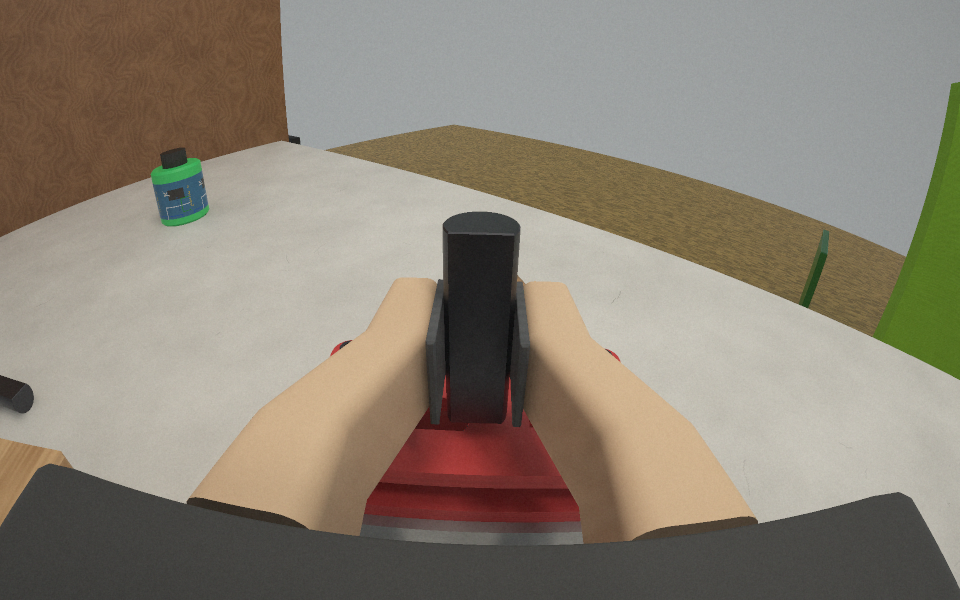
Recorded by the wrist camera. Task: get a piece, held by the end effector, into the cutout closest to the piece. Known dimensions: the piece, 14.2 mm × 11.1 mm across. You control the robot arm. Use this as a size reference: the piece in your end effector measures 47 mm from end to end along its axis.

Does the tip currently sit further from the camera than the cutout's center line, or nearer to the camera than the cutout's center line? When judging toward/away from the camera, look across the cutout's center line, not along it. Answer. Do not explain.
nearer
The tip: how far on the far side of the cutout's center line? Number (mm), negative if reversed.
-2.9
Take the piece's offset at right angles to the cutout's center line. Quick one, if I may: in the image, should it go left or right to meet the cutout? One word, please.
left
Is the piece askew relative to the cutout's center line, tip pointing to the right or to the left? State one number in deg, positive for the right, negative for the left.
0.0
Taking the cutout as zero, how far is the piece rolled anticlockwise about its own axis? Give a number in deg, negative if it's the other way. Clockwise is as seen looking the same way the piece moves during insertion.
0.0
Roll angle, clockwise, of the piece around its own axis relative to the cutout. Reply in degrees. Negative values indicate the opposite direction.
0.0
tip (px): (476, 411)
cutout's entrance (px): (440, 417)
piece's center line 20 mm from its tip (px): (478, 344)
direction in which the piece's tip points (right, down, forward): [-0.02, 0.85, 0.52]
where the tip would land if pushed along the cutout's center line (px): (476, 425)
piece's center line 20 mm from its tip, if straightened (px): (478, 344)
